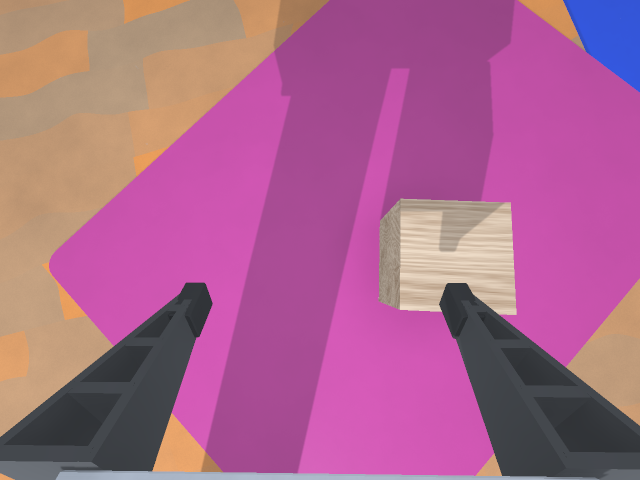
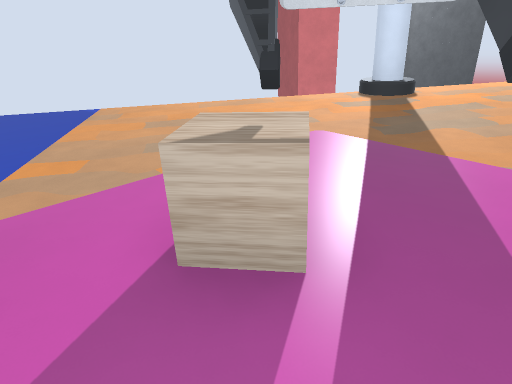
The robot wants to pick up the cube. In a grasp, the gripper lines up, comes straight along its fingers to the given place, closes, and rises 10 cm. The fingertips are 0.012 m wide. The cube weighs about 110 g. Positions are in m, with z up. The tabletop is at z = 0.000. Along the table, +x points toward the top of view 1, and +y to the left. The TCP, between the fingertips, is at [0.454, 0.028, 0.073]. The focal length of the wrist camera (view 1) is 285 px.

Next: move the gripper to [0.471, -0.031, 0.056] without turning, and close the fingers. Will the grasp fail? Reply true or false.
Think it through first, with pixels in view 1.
Open fingertips: [339, 258] and [542, 258]
Their height above the table: 0.056 m
Way in: clear.
The fingers overlap it by 0.008 m from their tips.
Width at the pads: 0.057 m
Once gripped, the pads press on it head-on.
Weight: about 110 g
Center of mass: [435, 259]
The pads can hold that.
Answer: false

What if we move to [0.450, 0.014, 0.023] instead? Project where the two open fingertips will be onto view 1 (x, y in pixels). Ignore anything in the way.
[265, 295] and [432, 296]

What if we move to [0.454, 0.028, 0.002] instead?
[250, 288] and [399, 289]

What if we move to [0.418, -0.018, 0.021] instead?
[316, 349] and [487, 350]

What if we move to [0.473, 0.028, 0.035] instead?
[237, 256] and [413, 257]
